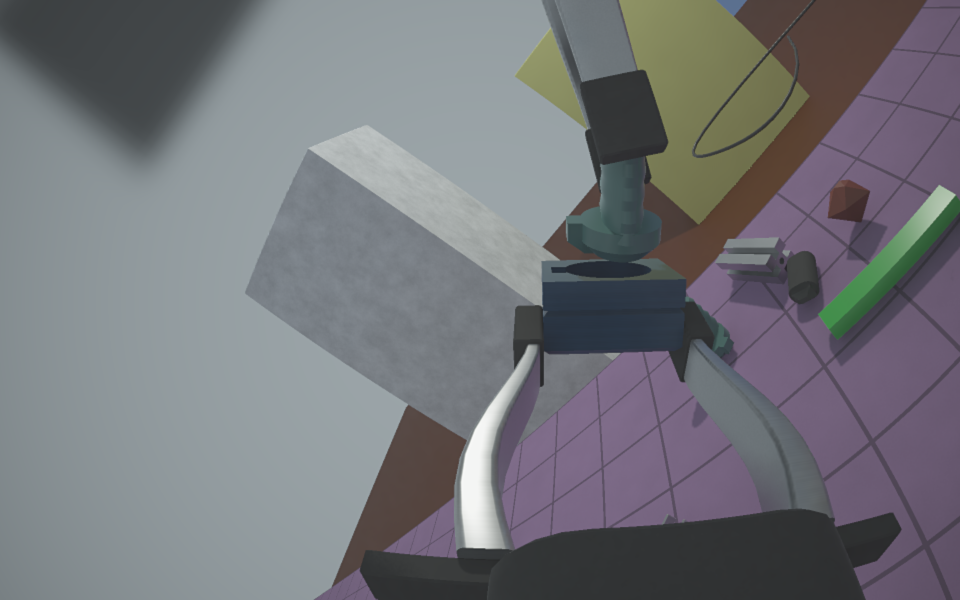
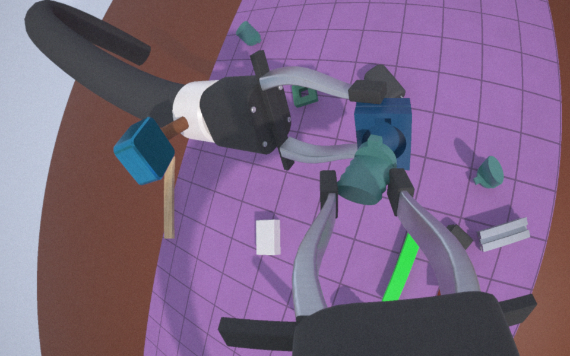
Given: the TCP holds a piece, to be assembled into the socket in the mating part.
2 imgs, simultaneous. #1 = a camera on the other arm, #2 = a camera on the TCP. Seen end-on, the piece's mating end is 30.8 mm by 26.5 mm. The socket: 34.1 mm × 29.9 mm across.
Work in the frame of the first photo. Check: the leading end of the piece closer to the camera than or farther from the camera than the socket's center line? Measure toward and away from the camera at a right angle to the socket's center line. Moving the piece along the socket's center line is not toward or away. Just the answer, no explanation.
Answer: closer
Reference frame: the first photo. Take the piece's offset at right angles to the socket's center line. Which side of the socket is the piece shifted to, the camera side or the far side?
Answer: The camera side, 2.3 mm.
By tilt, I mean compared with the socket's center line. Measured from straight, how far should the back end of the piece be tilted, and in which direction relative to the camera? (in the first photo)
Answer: 16°, away from the camera
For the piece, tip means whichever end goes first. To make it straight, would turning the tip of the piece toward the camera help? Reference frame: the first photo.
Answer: Yes
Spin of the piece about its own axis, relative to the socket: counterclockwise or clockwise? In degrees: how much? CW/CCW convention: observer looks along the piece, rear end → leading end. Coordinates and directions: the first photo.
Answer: clockwise, 1 degree
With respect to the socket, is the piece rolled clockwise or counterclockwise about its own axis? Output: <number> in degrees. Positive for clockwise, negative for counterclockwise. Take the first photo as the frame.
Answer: 1
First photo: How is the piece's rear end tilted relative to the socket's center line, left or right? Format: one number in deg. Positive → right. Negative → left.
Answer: 3
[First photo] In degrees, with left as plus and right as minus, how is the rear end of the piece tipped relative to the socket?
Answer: -3°
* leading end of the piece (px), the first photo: (619, 250)
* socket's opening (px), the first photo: (607, 268)
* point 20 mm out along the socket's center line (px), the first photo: (607, 209)
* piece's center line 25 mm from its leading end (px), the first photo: (622, 177)
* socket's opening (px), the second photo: (383, 143)
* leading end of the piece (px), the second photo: (379, 154)
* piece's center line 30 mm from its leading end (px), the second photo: (362, 184)
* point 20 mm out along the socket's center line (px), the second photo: (382, 162)
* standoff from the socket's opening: 6.7 mm
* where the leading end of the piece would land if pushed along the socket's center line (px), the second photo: (379, 147)
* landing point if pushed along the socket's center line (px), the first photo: (619, 270)
